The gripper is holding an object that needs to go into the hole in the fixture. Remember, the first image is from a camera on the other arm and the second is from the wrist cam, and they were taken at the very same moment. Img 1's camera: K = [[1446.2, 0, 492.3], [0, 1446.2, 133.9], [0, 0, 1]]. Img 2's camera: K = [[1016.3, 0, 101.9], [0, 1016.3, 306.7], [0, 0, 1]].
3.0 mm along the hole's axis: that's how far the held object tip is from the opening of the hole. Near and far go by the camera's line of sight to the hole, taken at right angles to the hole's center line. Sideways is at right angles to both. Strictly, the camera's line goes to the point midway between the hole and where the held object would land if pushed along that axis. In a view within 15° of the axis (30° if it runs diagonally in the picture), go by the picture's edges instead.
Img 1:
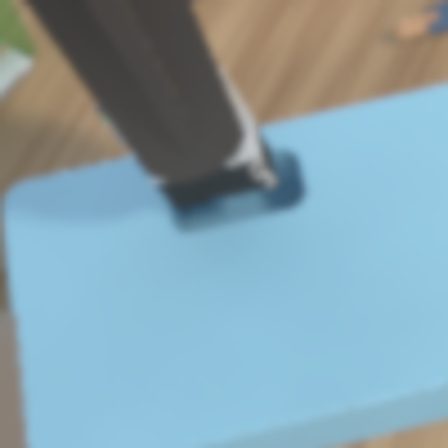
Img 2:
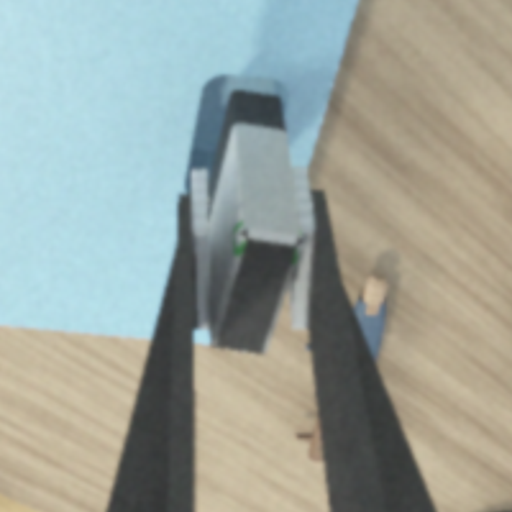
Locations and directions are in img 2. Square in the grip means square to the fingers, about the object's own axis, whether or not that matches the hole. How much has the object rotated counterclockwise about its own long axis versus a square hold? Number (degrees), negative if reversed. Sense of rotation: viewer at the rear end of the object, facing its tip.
-12
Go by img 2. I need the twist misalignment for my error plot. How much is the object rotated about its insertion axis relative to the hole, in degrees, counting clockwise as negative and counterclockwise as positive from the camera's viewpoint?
-3°
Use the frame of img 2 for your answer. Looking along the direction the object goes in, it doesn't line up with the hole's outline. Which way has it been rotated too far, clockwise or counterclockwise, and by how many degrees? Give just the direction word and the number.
clockwise 3
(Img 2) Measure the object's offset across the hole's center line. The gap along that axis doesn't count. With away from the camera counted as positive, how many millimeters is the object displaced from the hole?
-1 mm
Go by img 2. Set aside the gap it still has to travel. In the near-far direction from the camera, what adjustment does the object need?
Move it farther from the camera.
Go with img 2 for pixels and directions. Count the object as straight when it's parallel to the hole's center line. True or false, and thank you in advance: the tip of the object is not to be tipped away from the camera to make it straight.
True
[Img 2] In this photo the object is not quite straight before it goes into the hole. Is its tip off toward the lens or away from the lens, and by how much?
Away from the lens, 8°
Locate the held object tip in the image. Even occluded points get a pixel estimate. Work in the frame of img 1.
(223, 180)
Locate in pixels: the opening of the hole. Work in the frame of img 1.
(235, 190)
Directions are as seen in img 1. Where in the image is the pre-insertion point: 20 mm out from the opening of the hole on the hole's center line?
(217, 136)
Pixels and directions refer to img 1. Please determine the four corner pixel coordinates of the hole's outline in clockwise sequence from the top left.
(162, 175), (296, 144), (309, 204), (172, 237)
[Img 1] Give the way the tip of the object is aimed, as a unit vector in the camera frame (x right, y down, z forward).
[0.15, 0.47, 0.87]
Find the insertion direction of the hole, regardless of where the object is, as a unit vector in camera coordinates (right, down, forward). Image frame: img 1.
[0.02, 0.53, 0.85]
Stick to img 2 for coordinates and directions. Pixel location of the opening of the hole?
(234, 142)
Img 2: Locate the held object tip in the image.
(242, 146)
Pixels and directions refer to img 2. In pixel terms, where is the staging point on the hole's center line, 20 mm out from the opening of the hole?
(239, 222)
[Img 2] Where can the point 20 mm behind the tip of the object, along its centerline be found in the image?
(247, 213)
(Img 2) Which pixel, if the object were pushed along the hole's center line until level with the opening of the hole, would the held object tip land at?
(241, 135)
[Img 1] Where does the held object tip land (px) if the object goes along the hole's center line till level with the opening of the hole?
(226, 188)
